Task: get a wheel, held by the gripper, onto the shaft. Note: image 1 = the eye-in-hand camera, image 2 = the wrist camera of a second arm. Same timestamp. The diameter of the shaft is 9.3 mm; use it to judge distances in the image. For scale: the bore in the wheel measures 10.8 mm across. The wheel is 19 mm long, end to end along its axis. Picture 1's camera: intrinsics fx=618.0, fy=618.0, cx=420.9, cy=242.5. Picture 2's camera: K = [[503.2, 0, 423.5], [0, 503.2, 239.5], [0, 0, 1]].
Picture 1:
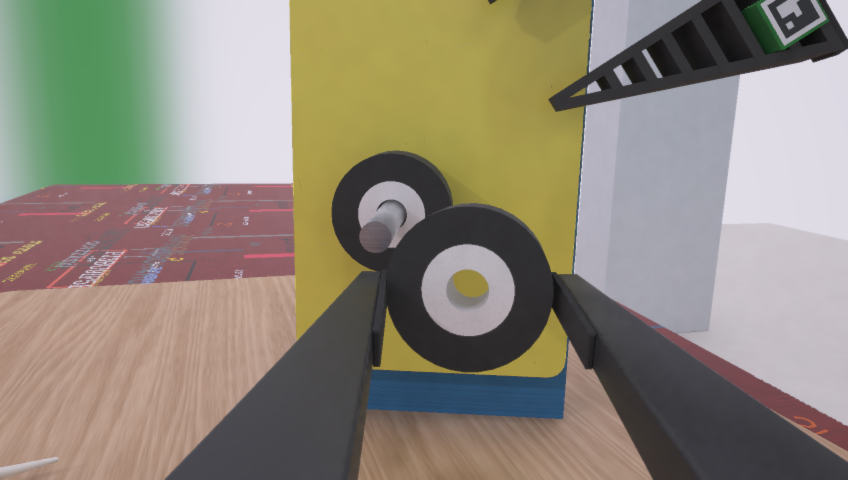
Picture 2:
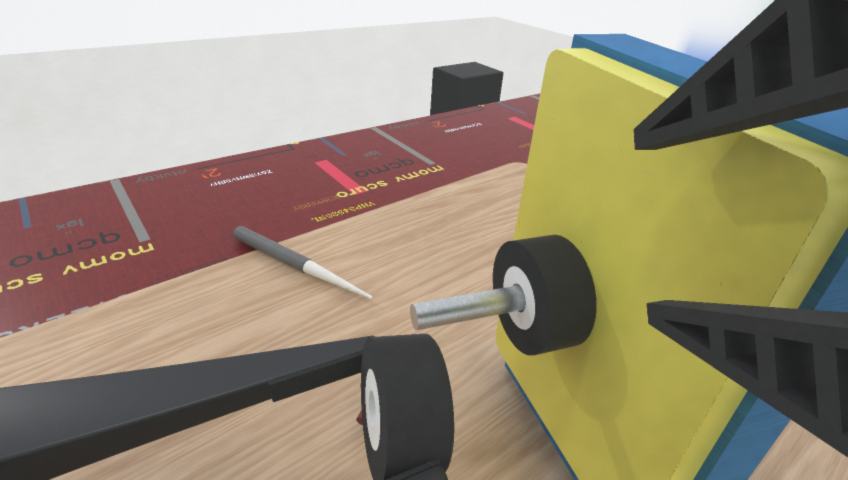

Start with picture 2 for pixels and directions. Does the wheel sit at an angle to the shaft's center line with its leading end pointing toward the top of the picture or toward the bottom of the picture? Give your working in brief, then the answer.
Leading end at (431, 402)
10 mm back along its center line: (400, 405)
If it were straight, that would be at (401, 409)
The difference has a component of 4.1 px toward the top of the picture
At about 3.43 px/mm, that's 4.1 / 3.43 = 1.2 mm
Its rear end leans asin(1.2 / 10) = 7° that way, so its leading end points toward the bottom of the picture
So: down

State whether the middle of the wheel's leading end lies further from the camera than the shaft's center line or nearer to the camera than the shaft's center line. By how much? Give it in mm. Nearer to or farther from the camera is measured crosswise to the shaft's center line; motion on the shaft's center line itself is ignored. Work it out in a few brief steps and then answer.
Picture 2: leading end at (431, 402), shaft at (414, 317)
Picture 1: leading end at (472, 278), shaft at (375, 237)
Let g be the gap along the axis, d the offset away from picture 2's camera, and s the offset downward in picture 2
s ≈ 27.7 mm
In picture 2 it looks -0.8 mm out along the axis: 0.97 g + 0.26 d - 0.02 s = -0.8
In picture 1 it looks -6.4 mm out along the axis: 0.24 g + 0.96 d + 0.12 s = -6.4
Solving: g = 2.6 mm, d = -10.8 mm
So: nearer, 10.8 mm
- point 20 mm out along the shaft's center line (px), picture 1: (364, 252)
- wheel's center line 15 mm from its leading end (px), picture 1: (468, 287)
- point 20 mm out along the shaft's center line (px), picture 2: (356, 327)
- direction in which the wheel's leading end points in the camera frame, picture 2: [0.96, -0.01, 0.28]
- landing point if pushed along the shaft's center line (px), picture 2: (439, 400)
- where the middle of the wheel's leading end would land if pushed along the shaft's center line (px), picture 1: (472, 275)

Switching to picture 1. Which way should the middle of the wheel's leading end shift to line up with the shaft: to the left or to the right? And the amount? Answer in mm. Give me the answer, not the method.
left, 27.7 mm

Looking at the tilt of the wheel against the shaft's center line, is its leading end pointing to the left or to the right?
right

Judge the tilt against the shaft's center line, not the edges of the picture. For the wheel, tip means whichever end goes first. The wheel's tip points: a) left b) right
b
